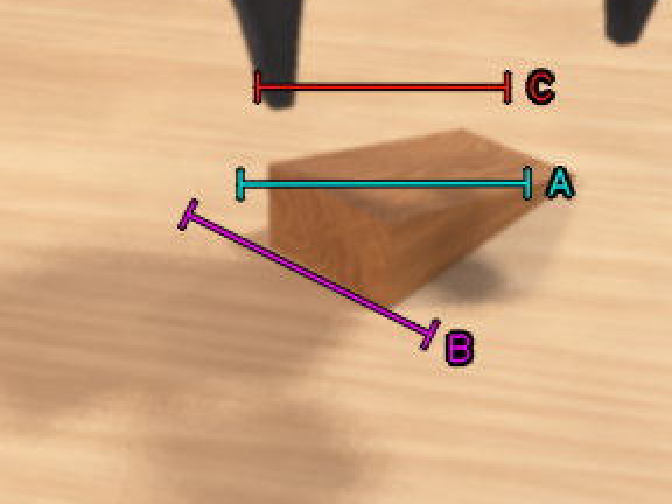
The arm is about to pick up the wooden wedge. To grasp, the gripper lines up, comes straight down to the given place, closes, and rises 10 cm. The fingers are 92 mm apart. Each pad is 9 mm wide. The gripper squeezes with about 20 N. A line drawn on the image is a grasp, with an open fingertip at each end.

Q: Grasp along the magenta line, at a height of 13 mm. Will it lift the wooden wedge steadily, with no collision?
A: No
